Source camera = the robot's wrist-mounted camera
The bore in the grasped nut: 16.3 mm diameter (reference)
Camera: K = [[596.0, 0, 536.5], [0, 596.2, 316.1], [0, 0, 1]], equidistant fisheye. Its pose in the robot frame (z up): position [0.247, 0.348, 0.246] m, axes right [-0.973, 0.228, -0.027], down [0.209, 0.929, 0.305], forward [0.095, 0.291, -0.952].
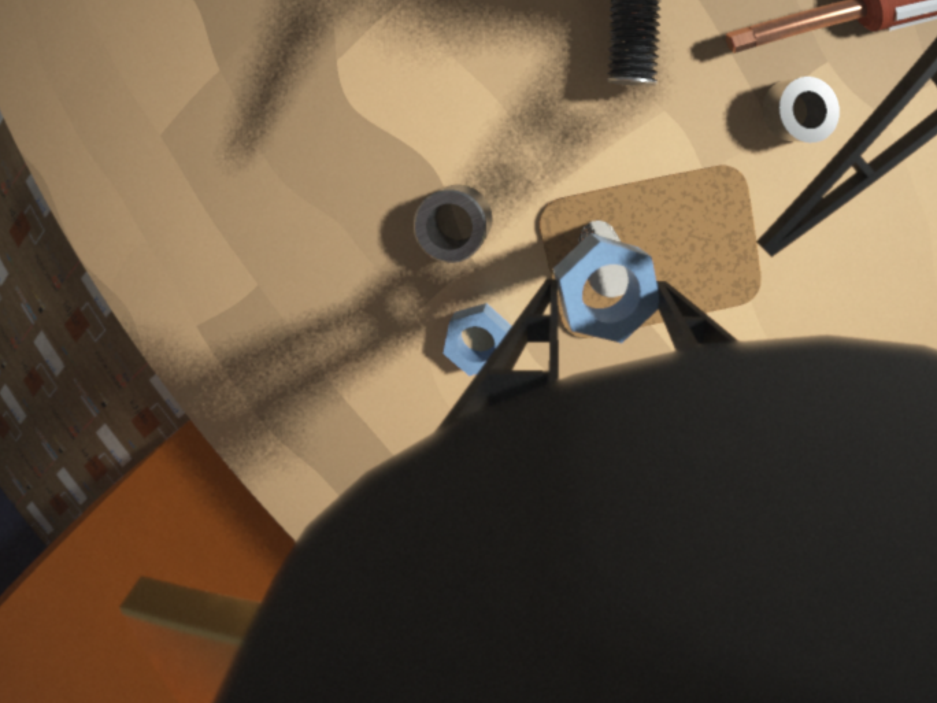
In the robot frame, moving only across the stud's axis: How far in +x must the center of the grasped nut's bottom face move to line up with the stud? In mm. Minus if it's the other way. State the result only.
-4

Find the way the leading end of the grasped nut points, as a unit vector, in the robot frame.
[0.14, -0.03, -0.99]

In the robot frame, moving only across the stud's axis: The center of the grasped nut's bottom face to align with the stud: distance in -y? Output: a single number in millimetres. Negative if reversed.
-2

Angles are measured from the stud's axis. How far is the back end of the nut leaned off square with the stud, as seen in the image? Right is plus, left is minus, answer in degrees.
8°

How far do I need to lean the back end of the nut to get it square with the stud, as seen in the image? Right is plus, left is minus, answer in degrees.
-8°

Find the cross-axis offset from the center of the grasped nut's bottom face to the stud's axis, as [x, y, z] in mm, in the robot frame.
[-4.1, 2.1, 0.0]

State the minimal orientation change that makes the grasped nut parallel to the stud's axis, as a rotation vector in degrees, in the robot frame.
[2, 8, 0]

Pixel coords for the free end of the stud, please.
[611, 274]

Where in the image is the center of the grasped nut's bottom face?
[600, 281]

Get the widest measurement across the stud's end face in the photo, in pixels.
46 px

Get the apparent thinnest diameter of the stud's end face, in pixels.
44 px

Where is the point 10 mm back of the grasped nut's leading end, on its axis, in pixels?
[608, 290]

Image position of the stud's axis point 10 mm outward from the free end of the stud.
[614, 282]

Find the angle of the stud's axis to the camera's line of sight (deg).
15°

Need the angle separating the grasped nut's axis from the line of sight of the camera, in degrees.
19°

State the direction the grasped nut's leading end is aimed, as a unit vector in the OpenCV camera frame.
[-0.11, -0.30, 0.95]

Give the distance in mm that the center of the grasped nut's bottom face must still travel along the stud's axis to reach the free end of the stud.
Can't tell exactly when looking along the axis: about 7 to 26 mm. A look from the side would settle it.

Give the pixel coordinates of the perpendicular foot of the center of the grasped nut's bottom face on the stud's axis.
[616, 285]

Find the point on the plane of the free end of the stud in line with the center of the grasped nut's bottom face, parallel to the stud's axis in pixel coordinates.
[597, 270]
